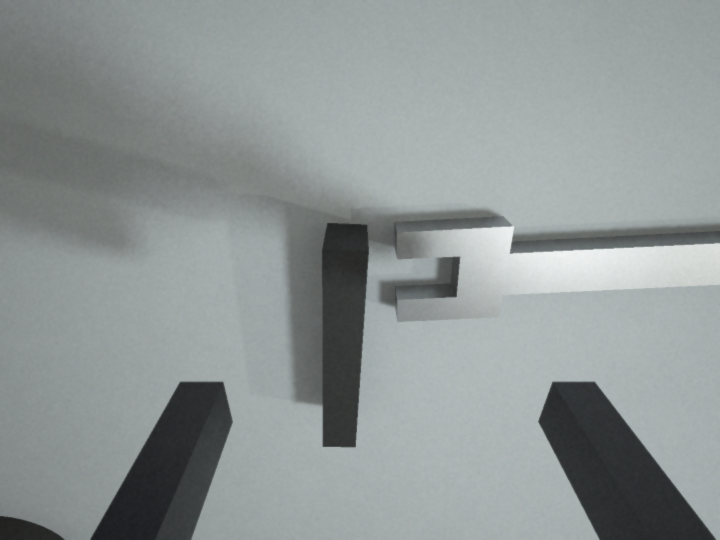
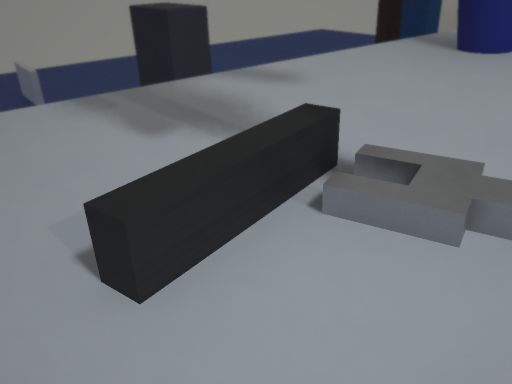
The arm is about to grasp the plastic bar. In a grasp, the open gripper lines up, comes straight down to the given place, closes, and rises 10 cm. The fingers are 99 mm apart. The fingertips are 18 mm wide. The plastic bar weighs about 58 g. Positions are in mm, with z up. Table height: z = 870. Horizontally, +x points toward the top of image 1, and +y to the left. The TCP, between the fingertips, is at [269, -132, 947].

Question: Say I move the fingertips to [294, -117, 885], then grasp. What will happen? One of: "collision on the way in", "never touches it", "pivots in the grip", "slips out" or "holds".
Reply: holds

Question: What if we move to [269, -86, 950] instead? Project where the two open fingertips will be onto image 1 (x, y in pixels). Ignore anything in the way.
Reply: [77, 406] and [399, 406]

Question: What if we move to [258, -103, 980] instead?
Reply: [77, 534] and [474, 532]

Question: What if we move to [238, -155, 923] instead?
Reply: [316, 402] and [553, 402]
